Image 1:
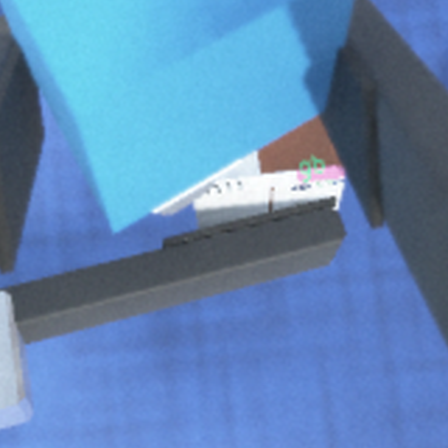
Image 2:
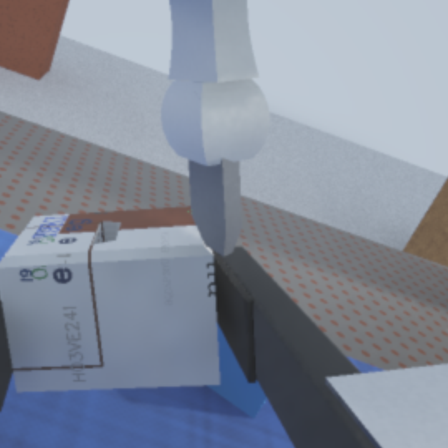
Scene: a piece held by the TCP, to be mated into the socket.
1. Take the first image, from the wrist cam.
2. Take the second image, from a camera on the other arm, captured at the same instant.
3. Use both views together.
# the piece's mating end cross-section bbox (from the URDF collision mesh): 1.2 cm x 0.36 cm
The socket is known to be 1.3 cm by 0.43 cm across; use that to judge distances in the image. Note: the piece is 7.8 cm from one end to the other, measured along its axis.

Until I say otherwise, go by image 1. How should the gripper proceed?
Roll the piece 24° clockwise, as seen from its tail end. Move the piece 11.3 mm to the right and 20.6 mm further from the camera. Then guide it straight in.
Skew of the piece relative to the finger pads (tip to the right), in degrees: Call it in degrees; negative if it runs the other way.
0
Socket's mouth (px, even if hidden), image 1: (243, 78)
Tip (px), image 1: (184, 199)
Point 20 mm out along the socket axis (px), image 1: (243, 23)
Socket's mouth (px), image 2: (107, 231)
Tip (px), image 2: (218, 248)
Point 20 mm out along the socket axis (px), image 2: (95, 126)
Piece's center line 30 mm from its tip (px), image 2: (209, 61)
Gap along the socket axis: 0.2 mm
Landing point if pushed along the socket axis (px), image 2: (219, 249)
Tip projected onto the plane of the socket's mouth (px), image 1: (184, 200)
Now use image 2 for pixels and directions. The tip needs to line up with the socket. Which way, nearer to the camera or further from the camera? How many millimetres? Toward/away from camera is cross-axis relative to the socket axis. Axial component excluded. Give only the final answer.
Further, 13.5 mm
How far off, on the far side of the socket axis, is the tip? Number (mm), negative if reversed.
-13.5
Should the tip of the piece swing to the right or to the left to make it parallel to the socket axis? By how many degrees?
0°
